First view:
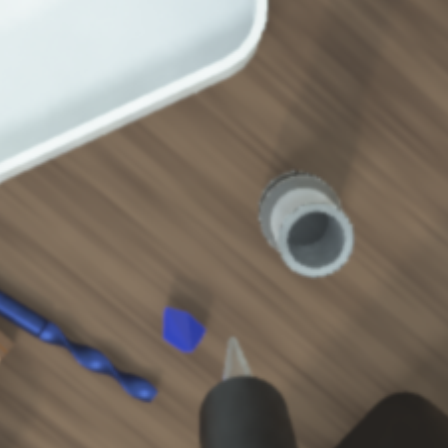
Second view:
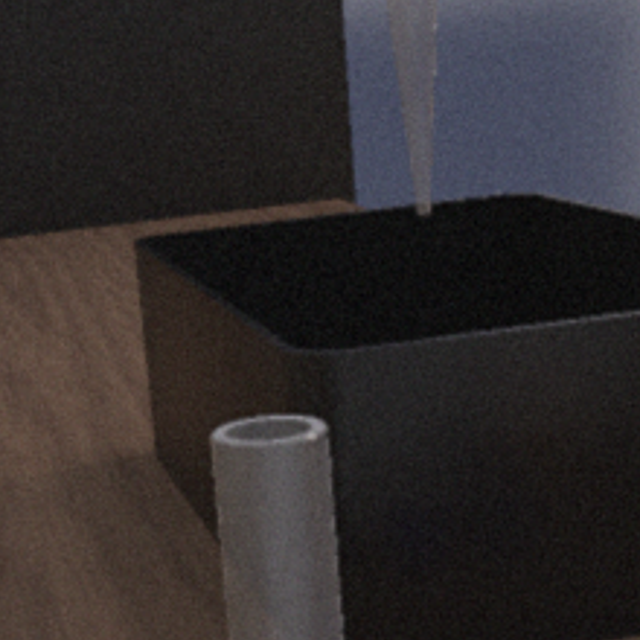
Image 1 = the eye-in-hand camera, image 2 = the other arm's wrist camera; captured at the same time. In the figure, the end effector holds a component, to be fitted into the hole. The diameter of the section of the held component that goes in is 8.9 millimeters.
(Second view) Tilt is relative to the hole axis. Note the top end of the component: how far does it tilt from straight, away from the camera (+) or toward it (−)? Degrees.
5°

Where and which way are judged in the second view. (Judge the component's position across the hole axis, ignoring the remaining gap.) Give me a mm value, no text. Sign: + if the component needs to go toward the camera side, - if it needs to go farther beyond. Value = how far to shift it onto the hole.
3

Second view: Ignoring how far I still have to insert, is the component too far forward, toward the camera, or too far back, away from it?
It's too far back.

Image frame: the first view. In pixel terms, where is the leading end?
(232, 340)

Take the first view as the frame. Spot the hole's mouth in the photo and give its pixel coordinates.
(316, 240)

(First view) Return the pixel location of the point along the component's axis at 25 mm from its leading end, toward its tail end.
(238, 383)

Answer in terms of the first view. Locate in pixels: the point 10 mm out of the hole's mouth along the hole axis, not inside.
(319, 246)

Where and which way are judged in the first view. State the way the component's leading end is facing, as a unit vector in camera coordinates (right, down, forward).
[0.03, -0.34, 0.94]

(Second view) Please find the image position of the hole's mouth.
(268, 429)

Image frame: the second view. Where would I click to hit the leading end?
(423, 214)

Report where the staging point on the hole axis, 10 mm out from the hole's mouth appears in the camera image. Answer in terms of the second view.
(263, 369)

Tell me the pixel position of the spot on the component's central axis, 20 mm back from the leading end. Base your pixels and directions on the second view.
(416, 83)

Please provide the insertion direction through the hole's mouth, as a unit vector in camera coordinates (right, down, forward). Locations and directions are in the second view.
[0.10, 0.96, 0.28]

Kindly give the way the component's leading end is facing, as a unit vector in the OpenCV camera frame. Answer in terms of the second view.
[0.09, 0.98, 0.19]

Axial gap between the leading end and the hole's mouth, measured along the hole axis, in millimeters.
32 mm

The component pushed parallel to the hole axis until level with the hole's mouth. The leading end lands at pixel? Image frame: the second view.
(435, 413)

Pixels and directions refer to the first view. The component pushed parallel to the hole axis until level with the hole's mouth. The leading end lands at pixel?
(233, 309)
